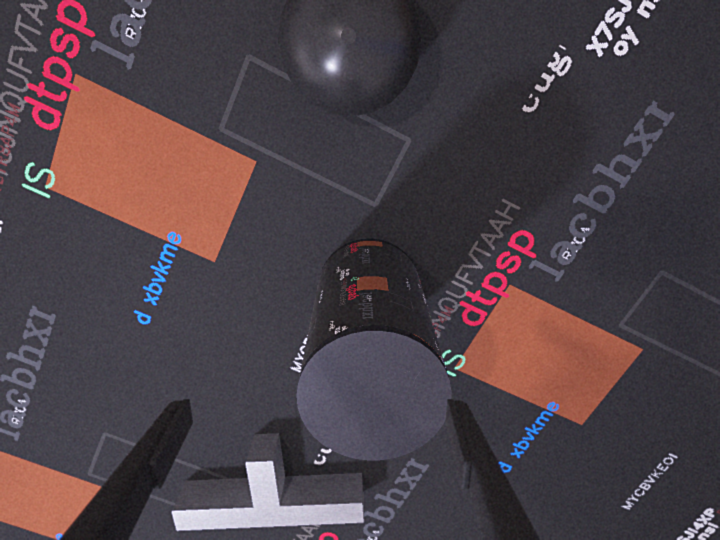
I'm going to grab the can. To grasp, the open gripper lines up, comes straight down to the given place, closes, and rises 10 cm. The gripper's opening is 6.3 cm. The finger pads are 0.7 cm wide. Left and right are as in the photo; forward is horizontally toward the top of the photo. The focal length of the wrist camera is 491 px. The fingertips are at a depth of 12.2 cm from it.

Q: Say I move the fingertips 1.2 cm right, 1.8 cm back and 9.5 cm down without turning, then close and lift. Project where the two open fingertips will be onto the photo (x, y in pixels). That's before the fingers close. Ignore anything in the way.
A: (293, 308) and (436, 308)

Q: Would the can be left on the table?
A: Yes.

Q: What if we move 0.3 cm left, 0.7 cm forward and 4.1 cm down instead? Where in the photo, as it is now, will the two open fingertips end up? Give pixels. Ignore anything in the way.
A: (222, 311) and (417, 312)

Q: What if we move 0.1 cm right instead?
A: (196, 410) and (450, 410)
